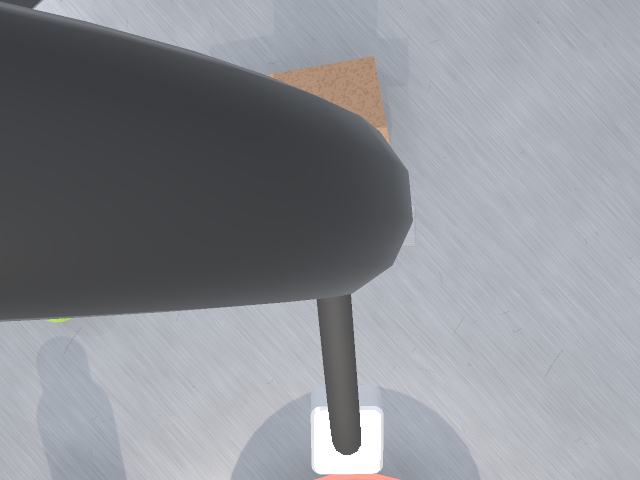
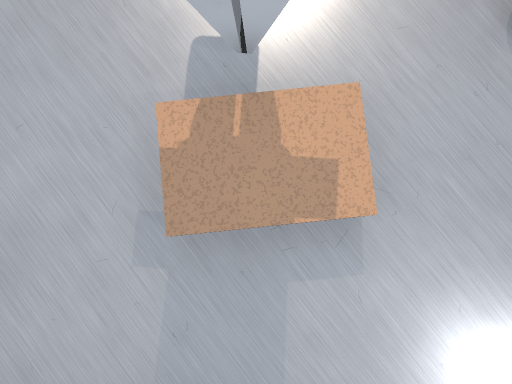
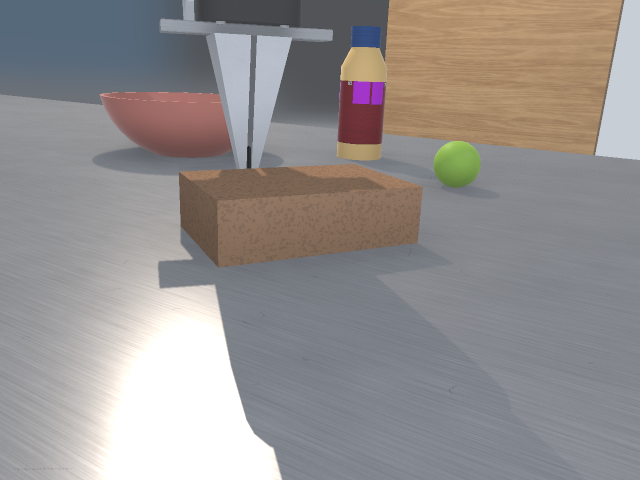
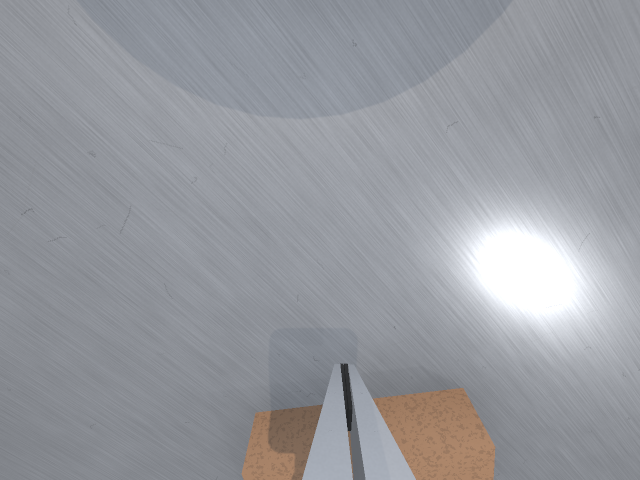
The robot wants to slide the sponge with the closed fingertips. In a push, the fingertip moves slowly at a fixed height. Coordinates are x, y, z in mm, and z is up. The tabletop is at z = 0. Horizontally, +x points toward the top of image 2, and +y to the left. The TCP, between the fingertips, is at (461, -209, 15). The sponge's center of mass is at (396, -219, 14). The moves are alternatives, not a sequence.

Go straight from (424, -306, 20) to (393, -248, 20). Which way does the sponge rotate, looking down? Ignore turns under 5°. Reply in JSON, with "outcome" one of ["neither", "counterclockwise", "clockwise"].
{"outcome": "clockwise"}

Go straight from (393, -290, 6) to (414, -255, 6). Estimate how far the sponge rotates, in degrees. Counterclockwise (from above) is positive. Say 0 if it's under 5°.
12

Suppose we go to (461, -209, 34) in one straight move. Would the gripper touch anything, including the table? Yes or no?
No

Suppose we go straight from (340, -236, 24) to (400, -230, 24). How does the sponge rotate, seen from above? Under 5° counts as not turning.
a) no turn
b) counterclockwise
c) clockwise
b

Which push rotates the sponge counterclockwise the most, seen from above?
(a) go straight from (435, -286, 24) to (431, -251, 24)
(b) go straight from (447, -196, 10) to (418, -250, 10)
(a)

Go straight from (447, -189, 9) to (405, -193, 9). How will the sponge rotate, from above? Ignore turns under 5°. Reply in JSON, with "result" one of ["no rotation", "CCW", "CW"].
{"result": "CCW"}

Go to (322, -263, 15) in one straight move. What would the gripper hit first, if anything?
The sponge

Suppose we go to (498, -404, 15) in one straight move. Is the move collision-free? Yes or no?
No

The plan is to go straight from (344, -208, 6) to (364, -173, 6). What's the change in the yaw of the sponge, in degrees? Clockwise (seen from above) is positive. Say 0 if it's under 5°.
14

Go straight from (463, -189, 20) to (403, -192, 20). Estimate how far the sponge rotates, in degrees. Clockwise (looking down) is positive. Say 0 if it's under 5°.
-22

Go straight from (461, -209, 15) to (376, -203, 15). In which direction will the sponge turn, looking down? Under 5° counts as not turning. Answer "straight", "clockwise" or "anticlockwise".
anticlockwise

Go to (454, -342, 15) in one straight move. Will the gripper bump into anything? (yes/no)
no

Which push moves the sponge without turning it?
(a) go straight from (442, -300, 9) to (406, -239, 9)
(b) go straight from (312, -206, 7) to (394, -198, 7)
(a)

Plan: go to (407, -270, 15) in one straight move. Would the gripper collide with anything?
Yes
